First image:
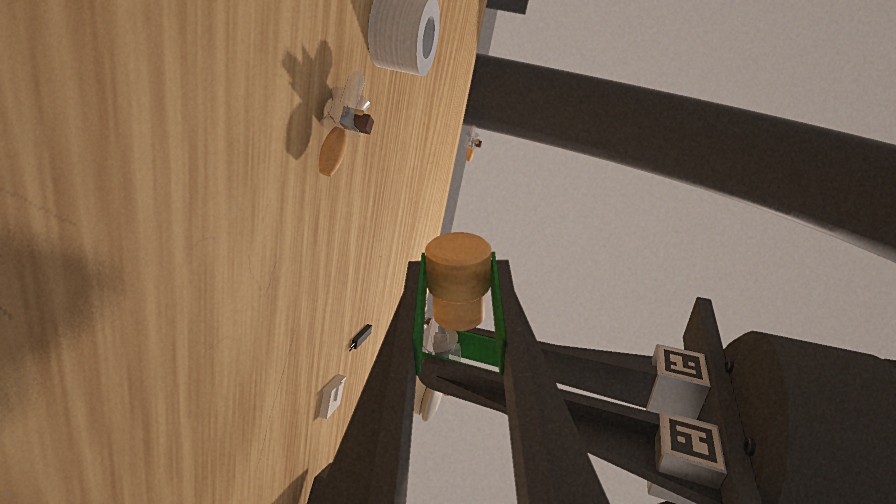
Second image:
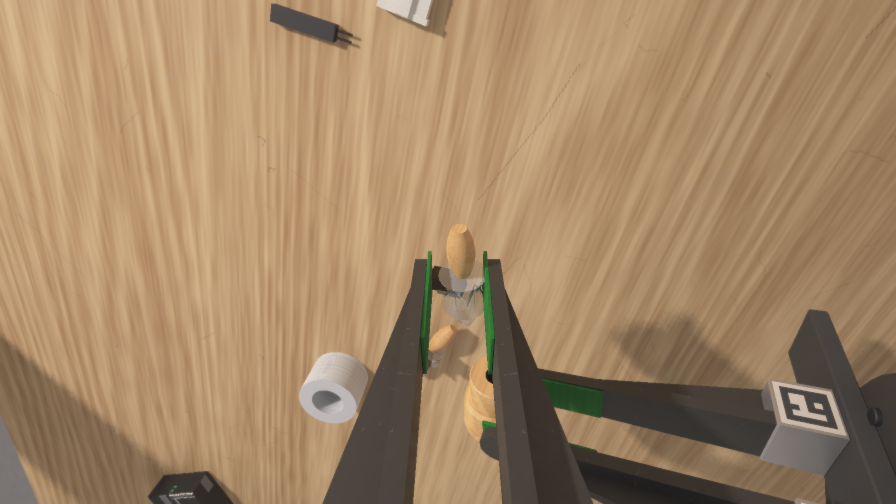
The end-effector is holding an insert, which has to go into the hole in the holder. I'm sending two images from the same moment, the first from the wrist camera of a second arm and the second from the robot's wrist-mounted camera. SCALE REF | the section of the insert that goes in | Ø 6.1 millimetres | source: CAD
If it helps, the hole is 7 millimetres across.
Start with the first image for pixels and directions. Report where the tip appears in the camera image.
(436, 318)
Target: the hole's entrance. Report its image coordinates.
(459, 315)
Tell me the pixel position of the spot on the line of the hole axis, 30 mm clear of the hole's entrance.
(459, 380)
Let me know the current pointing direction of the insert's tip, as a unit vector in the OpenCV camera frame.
[-0.11, -0.85, -0.52]
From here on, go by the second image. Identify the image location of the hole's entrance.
(495, 375)
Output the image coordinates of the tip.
(466, 322)
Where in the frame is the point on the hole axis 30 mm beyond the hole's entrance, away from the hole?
(501, 310)
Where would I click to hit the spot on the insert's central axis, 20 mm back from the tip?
(463, 280)
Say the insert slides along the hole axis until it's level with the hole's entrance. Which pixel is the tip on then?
(466, 345)
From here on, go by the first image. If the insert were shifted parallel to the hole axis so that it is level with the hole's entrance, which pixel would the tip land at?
(434, 292)
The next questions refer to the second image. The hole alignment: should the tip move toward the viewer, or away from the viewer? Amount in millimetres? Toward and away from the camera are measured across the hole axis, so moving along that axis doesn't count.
11.7 mm toward
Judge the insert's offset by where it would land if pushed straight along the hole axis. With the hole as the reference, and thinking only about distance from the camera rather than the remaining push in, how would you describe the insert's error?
Further from the camera than the target
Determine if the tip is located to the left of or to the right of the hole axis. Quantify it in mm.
10.5 mm left
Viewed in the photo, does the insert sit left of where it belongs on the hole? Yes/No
Yes
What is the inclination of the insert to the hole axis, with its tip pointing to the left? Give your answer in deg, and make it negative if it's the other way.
-3
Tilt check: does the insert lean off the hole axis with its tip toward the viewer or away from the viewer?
away
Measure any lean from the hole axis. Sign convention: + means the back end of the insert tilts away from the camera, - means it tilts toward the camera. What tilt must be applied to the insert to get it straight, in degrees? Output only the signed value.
+4
